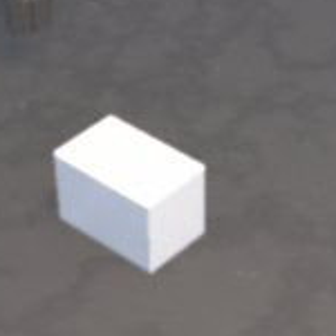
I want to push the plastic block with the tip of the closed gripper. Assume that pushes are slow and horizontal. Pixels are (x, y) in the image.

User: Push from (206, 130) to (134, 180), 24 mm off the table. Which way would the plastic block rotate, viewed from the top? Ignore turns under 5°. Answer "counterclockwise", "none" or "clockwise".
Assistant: none
